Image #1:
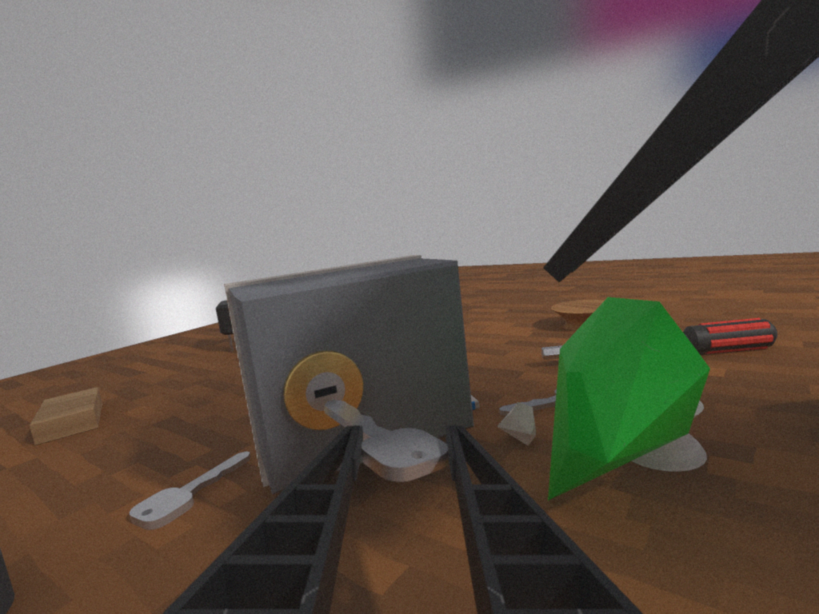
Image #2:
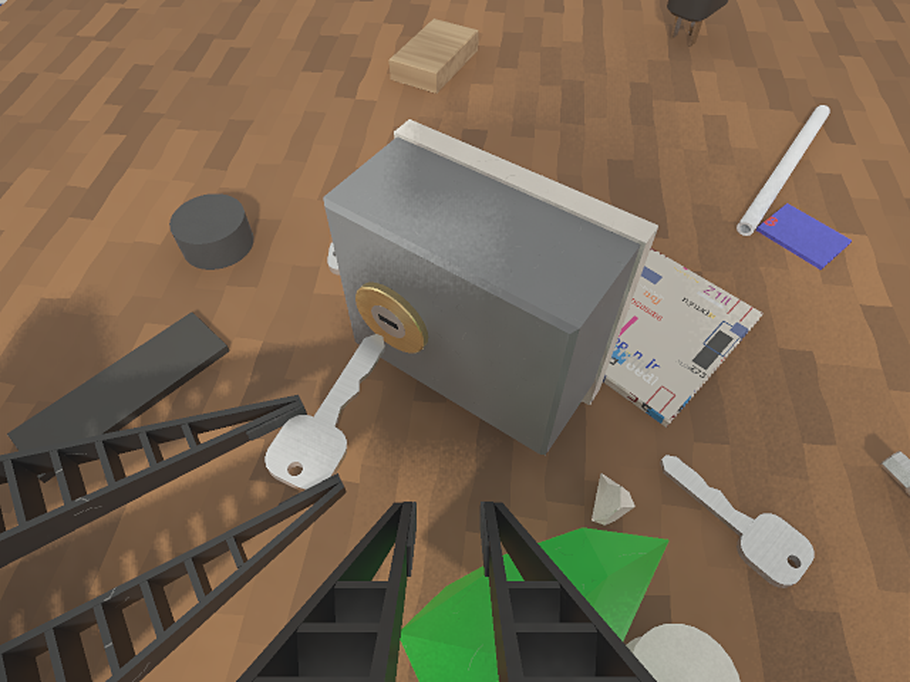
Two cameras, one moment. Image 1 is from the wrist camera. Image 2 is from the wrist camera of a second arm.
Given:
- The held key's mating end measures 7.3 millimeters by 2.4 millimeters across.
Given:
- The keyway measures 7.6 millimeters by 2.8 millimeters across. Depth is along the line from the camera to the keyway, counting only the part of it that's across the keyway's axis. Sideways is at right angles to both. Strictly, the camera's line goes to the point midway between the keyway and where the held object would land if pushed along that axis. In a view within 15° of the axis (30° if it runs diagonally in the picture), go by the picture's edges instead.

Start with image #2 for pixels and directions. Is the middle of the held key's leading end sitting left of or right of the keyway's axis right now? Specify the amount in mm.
right, 1.4 mm
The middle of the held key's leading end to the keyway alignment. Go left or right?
left
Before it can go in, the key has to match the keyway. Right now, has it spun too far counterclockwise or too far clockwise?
clockwise
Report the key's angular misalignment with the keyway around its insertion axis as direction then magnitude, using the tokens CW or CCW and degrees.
CW 7
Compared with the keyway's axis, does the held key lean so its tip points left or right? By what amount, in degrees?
left, 10°
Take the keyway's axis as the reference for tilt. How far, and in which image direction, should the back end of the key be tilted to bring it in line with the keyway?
10° to the left
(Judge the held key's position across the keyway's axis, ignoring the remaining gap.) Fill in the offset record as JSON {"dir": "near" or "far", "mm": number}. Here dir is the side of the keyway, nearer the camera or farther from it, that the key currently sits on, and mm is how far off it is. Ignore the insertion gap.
{"dir": "far", "mm": 2.5}
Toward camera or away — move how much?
2.5 mm toward the camera.
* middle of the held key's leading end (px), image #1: (330, 404)
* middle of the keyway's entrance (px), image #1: (325, 391)
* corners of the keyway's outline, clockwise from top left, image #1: (313, 390), (336, 384), (337, 392), (315, 398)
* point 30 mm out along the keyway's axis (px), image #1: (353, 423)
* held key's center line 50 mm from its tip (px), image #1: (423, 465)
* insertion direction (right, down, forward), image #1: [-0.41, -0.11, 0.90]
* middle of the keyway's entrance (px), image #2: (388, 321)
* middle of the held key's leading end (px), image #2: (379, 337)
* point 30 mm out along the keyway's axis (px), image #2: (322, 390)
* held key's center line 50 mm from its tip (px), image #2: (291, 478)
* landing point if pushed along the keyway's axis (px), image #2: (389, 327)
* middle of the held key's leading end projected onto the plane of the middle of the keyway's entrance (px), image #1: (327, 399)
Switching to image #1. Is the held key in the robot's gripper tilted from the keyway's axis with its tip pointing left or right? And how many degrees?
left, 11°
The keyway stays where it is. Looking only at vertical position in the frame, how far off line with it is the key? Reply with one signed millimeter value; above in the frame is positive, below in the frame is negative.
-2.8 mm
